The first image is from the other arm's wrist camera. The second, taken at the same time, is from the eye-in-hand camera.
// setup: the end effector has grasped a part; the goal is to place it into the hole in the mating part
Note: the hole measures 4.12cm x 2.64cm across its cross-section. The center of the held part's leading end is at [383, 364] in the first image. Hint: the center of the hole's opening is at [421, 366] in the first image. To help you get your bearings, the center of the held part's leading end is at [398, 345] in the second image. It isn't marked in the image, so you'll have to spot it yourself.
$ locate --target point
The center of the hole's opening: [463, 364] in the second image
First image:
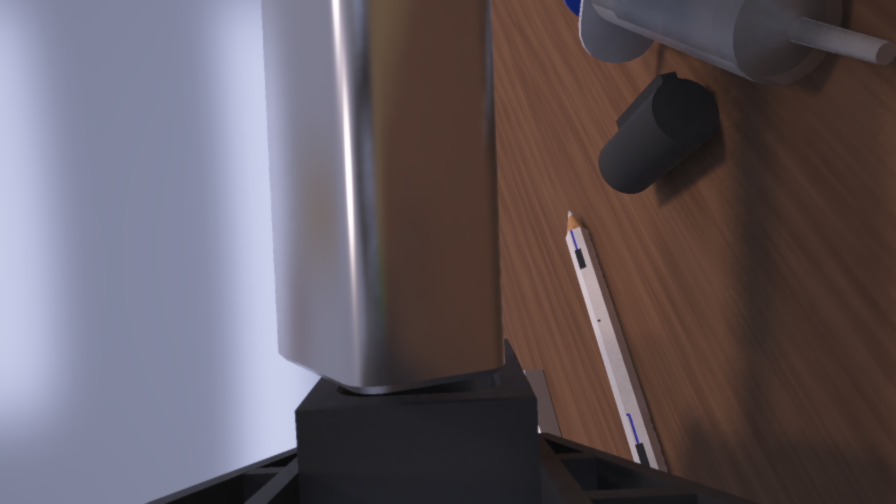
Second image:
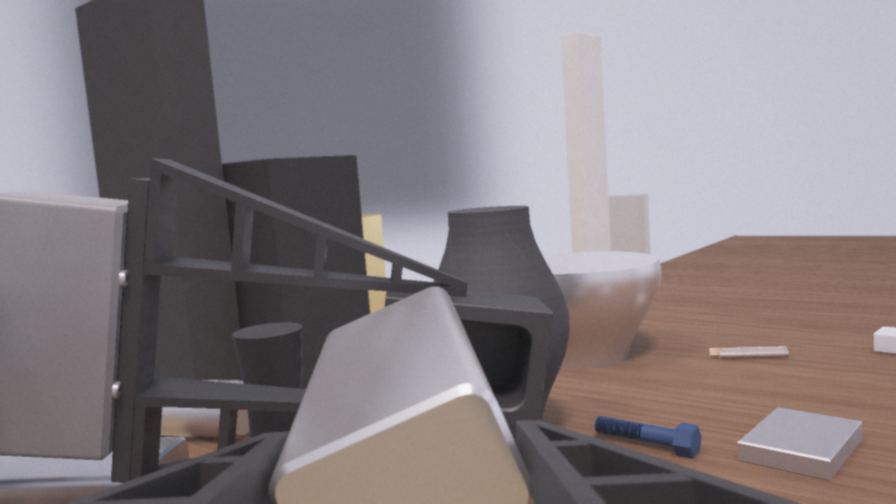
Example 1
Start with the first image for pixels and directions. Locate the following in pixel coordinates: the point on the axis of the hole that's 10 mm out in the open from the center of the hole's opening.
[419, 314]
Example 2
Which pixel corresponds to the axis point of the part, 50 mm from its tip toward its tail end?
[369, 52]
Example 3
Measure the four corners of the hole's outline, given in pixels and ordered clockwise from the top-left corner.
[365, 349], [485, 343], [498, 389], [335, 397]
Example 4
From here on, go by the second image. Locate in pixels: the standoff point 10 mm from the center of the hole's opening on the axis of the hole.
[466, 373]
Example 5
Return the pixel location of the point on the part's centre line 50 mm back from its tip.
[400, 398]
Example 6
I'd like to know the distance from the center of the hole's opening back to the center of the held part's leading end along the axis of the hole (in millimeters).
5.0 mm
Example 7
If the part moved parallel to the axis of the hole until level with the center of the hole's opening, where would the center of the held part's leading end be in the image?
[398, 341]
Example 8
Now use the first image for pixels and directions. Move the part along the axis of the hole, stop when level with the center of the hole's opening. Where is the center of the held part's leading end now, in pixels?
[384, 394]
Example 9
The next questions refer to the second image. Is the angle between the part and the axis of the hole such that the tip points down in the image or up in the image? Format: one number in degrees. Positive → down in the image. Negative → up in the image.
-0.5
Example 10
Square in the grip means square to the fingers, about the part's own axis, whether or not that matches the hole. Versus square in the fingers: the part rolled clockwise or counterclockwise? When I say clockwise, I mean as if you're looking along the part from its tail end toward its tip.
Counterclockwise
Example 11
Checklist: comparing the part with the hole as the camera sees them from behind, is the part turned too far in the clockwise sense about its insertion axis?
No
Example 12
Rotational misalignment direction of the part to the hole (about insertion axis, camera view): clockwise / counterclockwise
counterclockwise
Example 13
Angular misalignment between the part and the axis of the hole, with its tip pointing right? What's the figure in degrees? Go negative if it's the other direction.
-0.9
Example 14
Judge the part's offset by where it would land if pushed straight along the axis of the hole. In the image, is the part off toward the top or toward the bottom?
Top
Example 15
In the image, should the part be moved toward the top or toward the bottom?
Bottom
